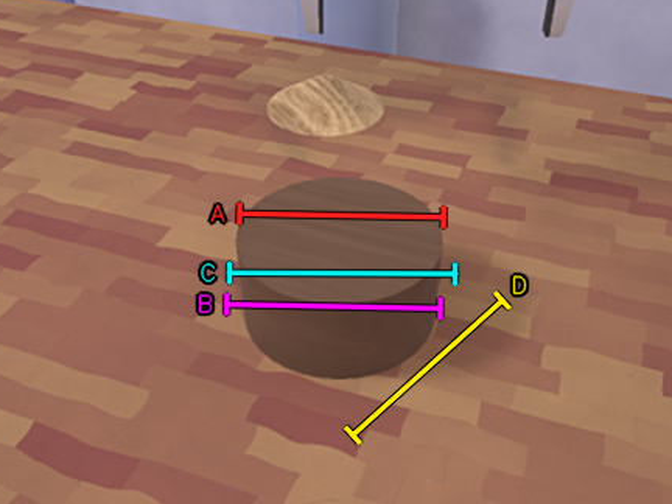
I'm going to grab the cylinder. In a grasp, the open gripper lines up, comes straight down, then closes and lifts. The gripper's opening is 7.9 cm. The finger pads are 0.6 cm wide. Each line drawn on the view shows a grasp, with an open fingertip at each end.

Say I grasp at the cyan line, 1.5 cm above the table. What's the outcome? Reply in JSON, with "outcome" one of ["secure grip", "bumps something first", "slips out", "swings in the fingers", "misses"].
{"outcome": "secure grip"}
